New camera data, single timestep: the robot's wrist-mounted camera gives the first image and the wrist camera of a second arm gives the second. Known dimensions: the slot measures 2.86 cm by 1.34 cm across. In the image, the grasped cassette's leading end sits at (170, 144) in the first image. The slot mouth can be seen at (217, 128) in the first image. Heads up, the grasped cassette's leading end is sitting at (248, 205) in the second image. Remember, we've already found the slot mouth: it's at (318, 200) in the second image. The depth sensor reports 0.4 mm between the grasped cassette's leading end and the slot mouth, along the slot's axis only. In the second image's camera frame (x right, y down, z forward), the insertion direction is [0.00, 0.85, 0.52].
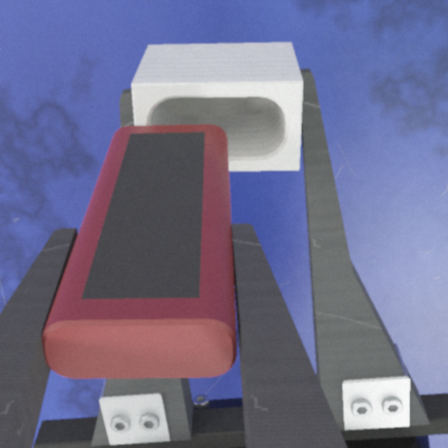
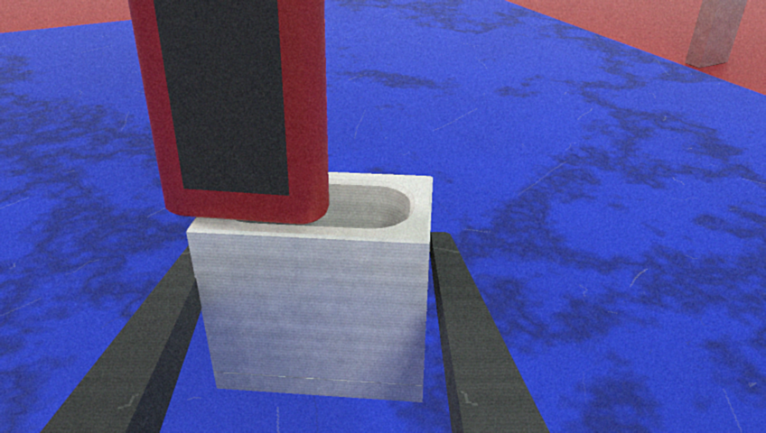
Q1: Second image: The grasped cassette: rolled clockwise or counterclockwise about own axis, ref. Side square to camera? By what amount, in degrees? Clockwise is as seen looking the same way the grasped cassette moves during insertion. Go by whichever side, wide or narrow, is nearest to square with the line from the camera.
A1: Clockwise, 18 degrees

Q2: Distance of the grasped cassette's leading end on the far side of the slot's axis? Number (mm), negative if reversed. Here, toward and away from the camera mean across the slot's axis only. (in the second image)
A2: -0.5

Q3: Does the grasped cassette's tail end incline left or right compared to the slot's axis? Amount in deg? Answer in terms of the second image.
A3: Right, 1 degree

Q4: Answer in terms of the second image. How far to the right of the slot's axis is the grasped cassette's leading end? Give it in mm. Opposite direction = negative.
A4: -10.6

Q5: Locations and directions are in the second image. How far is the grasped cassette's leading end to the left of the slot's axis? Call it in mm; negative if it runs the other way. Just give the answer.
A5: 10.6

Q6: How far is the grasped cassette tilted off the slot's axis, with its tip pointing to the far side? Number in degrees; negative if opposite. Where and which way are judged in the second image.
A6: 0

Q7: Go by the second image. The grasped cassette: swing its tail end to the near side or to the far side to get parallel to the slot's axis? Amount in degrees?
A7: 0 degrees

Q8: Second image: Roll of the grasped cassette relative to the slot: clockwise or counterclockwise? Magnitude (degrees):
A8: 0 degrees
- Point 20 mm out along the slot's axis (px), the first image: (215, 167)
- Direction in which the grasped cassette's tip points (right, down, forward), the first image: [0.02, -0.47, 0.88]
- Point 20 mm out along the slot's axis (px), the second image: (310, 75)
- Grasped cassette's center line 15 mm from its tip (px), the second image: (238, 113)
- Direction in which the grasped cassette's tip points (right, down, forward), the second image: [-0.02, 0.85, 0.53]
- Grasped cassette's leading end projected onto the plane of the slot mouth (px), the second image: (248, 208)
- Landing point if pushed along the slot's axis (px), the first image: (170, 143)
